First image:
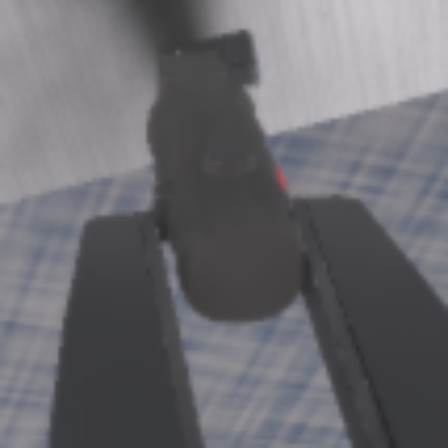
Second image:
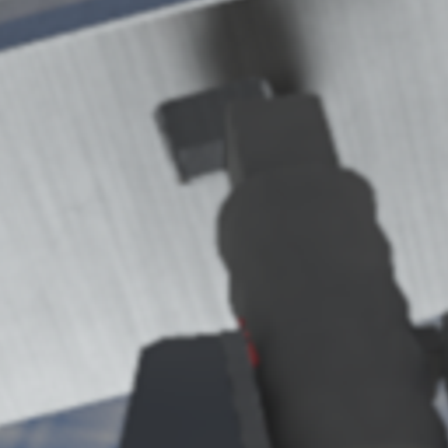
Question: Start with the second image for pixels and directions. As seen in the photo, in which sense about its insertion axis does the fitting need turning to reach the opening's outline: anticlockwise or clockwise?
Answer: anticlockwise

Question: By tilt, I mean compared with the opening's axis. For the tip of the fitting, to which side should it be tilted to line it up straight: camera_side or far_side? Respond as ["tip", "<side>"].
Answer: ["tip", "far_side"]

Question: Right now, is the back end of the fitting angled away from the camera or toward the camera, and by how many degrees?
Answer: Away from the camera, 6 degrees

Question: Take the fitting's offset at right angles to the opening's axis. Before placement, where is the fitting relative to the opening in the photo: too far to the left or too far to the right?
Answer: It's too far to the right.

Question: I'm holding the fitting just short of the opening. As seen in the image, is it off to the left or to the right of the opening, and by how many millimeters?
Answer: To the right, 5 mm
